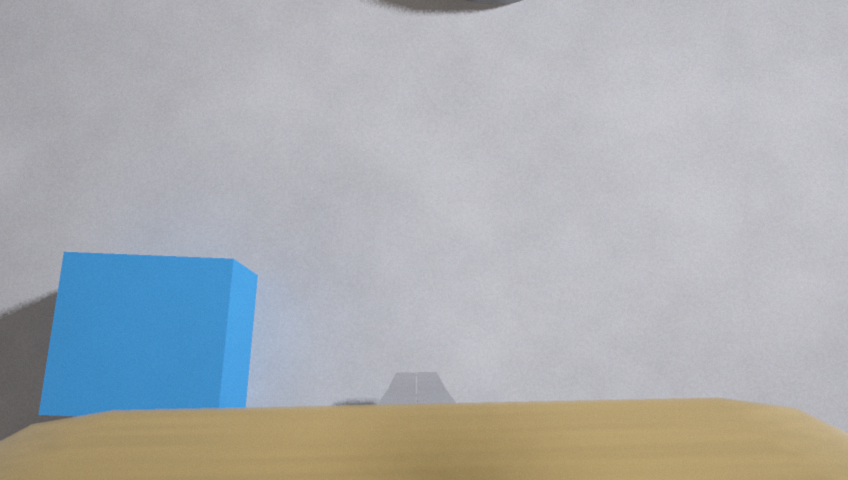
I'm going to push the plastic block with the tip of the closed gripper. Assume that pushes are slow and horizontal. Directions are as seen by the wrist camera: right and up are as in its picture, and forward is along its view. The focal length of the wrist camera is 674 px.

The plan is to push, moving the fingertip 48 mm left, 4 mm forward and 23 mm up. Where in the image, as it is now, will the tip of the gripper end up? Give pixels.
[224, 283]

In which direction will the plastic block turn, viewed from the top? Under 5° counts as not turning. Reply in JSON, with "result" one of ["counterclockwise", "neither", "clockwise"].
{"result": "counterclockwise"}

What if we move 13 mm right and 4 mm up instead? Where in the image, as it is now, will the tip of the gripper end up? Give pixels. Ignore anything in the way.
[471, 362]
